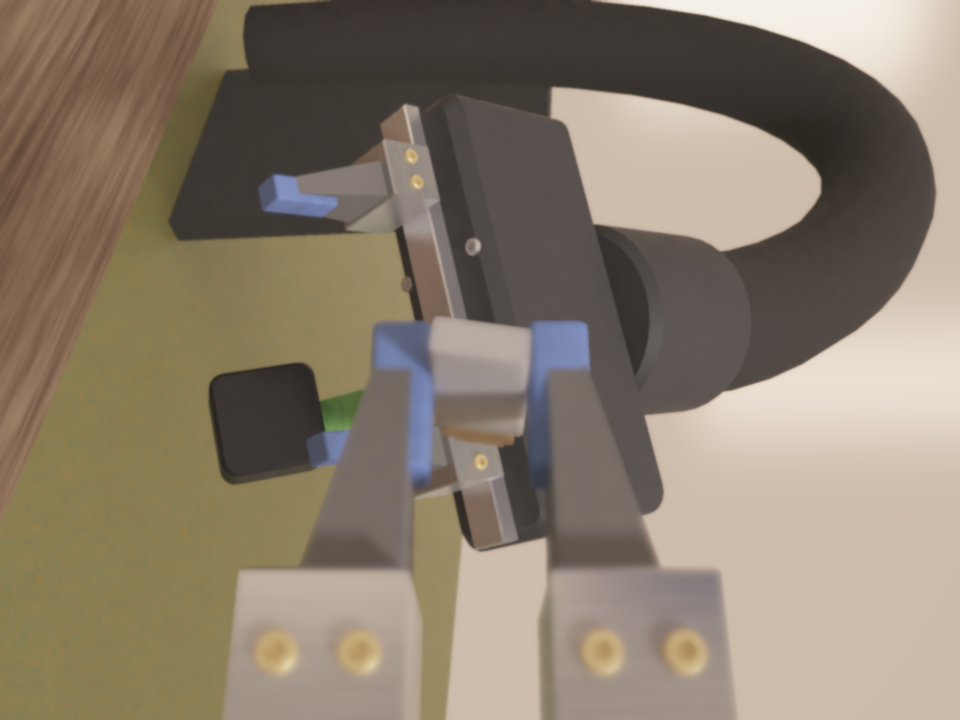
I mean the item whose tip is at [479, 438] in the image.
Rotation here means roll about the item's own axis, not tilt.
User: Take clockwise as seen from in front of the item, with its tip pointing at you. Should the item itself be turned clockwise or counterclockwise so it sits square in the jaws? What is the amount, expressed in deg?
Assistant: 8 degrees clockwise
